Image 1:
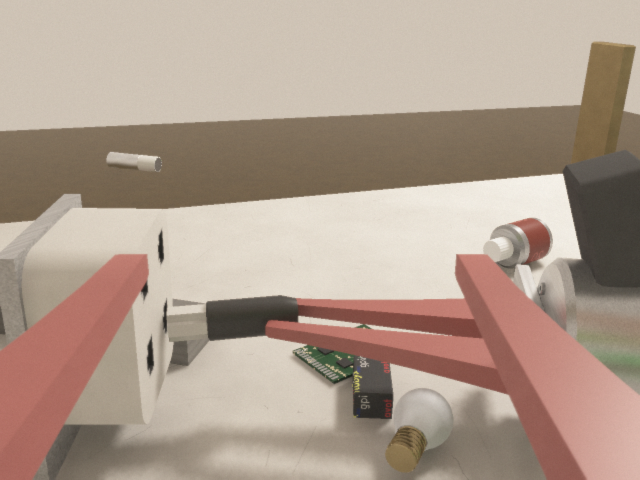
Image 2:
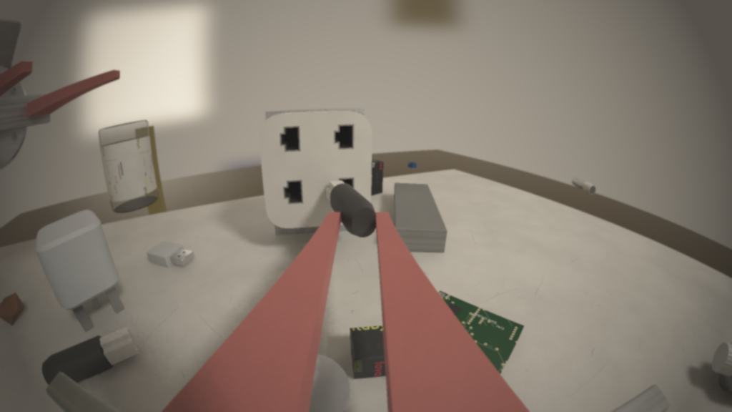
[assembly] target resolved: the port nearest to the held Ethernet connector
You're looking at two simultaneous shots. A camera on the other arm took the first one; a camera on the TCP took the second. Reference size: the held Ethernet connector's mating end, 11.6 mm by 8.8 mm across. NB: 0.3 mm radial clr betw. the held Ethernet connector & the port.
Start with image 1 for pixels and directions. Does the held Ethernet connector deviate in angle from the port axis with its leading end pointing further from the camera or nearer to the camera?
Nearer
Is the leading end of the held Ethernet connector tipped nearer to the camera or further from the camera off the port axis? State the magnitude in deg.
Nearer, 6°
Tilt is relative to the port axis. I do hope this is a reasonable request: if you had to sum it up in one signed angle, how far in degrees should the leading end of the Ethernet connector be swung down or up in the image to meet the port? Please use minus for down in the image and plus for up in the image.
+5°
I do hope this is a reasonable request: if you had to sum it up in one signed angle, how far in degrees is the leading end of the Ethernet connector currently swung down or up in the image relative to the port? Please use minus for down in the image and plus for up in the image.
-5°
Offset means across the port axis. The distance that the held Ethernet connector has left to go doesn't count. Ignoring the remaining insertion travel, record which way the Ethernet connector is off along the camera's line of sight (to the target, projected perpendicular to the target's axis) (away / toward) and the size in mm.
Toward, 5 mm
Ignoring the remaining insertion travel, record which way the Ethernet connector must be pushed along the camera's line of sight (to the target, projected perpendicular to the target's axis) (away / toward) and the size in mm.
Away, 5 mm
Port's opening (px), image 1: [166, 316]
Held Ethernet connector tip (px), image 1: [168, 324]
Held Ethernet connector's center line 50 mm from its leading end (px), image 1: [296, 313]
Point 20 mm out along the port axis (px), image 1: [217, 317]
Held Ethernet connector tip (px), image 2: [335, 191]
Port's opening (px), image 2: [346, 189]
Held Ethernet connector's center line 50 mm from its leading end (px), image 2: [364, 222]
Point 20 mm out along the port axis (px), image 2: [351, 200]
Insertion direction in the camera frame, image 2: [-0.19, -0.34, 0.92]
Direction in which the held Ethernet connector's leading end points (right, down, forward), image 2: [-0.32, -0.30, 0.90]
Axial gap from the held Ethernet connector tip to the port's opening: 2 mm
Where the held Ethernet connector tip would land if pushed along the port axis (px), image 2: [335, 190]
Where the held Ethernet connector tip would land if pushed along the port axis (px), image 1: [163, 324]
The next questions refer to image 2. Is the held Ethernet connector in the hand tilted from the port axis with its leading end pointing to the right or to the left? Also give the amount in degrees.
Left, 8°
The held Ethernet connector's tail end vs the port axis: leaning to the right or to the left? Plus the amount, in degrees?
Right, 8°
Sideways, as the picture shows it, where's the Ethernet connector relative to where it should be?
Too far left
